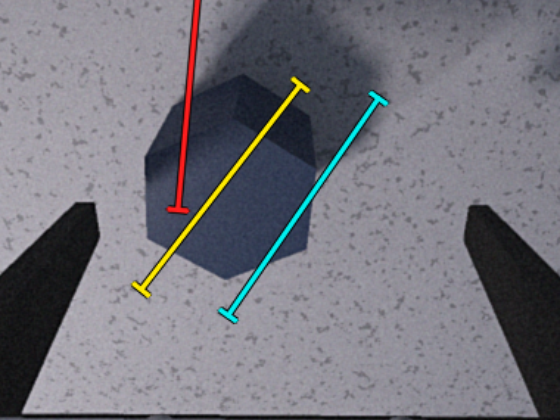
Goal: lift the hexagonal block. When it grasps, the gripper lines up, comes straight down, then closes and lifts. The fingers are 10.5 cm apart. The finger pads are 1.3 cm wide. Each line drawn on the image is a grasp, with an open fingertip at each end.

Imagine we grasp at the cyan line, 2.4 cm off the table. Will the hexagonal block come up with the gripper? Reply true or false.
false
